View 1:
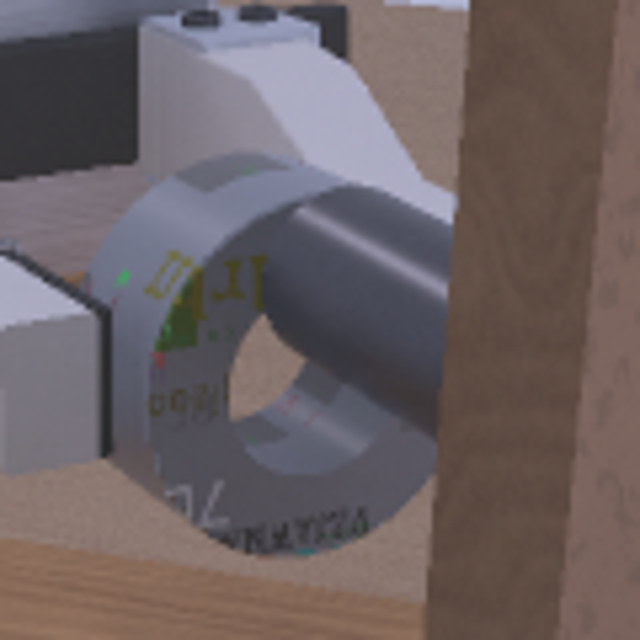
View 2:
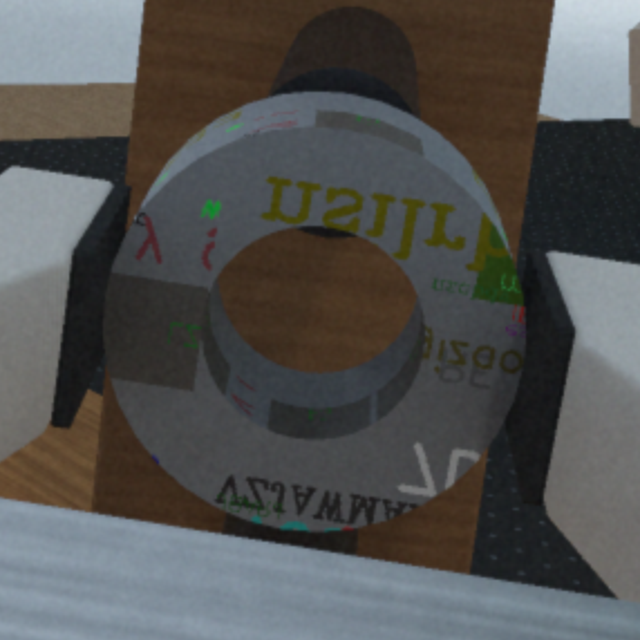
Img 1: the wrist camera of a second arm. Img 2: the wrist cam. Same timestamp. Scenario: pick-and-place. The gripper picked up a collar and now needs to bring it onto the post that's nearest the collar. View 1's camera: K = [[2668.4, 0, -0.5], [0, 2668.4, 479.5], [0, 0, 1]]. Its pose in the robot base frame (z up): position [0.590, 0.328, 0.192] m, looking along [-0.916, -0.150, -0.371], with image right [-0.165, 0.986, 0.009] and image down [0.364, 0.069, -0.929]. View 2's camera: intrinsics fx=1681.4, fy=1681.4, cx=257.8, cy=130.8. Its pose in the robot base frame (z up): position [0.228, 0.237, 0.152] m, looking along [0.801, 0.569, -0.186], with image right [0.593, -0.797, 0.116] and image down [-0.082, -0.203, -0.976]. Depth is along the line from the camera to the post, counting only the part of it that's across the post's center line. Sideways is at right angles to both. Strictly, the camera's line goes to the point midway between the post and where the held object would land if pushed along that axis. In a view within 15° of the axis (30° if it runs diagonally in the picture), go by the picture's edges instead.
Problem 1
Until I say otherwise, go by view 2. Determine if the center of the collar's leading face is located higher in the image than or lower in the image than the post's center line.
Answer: Lower
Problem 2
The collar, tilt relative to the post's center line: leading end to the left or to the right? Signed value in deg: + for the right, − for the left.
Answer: -1
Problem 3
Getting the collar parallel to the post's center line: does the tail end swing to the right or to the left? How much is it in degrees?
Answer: Left, 1 degree
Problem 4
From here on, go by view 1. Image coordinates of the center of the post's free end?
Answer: (342, 274)
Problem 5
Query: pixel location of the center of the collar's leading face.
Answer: (318, 379)
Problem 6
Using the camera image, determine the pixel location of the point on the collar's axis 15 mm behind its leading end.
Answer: (240, 334)
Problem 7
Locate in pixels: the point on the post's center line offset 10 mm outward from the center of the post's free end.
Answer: (289, 243)
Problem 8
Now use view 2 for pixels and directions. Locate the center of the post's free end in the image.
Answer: (335, 153)
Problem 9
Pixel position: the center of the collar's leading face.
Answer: (318, 277)
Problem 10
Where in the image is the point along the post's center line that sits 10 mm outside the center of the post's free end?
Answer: (331, 175)
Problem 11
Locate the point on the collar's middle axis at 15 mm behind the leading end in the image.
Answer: (313, 328)
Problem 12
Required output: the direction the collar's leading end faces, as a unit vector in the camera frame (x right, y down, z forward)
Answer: [0.06, -0.20, 0.98]
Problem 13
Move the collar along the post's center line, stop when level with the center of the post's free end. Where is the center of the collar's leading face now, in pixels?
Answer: (319, 267)
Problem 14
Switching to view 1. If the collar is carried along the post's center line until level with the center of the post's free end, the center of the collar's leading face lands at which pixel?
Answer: (337, 391)
